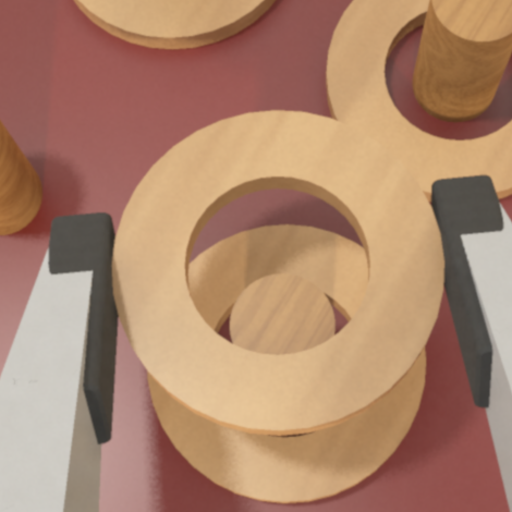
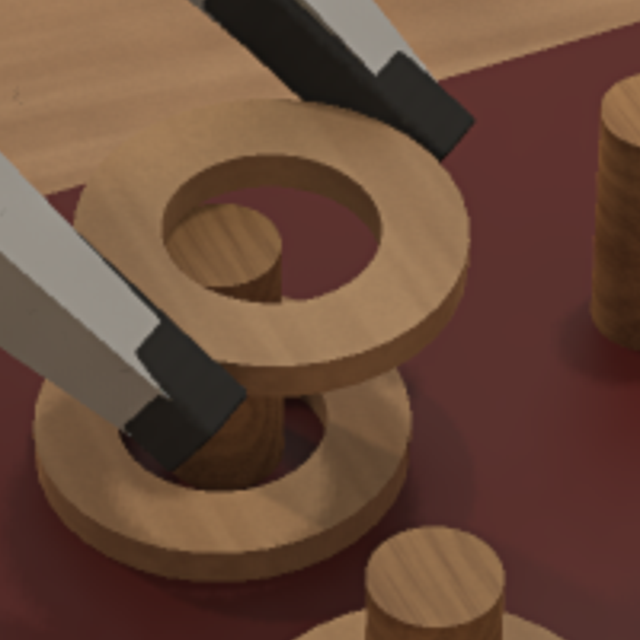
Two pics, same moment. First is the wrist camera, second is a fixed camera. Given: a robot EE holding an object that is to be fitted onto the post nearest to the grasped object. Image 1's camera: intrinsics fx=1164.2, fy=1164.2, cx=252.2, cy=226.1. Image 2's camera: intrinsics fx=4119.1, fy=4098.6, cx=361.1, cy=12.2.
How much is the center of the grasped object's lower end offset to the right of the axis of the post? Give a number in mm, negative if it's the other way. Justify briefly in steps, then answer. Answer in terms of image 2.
Lower end at (271, 260), post at (217, 244)
Gap along the axis ≈ 0.9 mm
Pushed straight on, it lands at (271, 265)
Its miss has a component of 52.9 px right
Scale that way ≈ 8.29 px/mm
Offset = 52.9 / 8.29 = 6.4 mm
So: 6.4
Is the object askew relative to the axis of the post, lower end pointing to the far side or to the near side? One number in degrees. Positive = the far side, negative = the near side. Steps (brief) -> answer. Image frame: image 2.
Lower end at (271, 260)
10 mm back along its center line: (272, 198)
If it were straight, that would be at (270, 197)
The difference has a component of 1.1 px to the near side
At about 5.52 px/mm, that's 1.1 / 5.52 = 0.2 mm
Its upper end leans asin(0.2 / 10) = 1° that way, so its lower end points to the far side
So: 1
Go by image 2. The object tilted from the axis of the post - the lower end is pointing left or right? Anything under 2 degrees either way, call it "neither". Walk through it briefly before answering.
Lower end at (271, 260)
10 mm back along its center line: (272, 198)
If it were straight, that would be at (270, 197)
The difference has a component of 2.0 px right
At about 8.43 px/mm, that's 2.0 / 8.43 = 0.2 mm
Its upper end leans asin(0.2 / 10) = 1° that way, so its lower end points left
So: neither
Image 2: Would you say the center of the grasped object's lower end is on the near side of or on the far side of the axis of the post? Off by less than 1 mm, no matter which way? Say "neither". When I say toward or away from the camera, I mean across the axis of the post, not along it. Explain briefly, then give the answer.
Lower end at (271, 260), post at (217, 244)
Gap along the axis ≈ 0.9 mm
Pushed straight on, it lands at (271, 265)
Its miss has a component of 21.8 px to the near side
Scale that way ≈ 5.52 px/mm
Offset = 21.8 / 5.52 = 3.9 mm
So: near side
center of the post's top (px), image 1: (282, 324)
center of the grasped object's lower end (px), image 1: (278, 273)
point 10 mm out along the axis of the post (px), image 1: (280, 310)
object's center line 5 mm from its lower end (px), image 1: (277, 264)
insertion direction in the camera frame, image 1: [0.04, 0.28, 0.96]
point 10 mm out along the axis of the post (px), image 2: (216, 182)
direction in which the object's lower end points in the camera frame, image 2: [-0.03, 0.77, 0.64]
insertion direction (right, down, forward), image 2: [0.00, 0.78, 0.62]
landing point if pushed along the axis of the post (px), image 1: (278, 274)
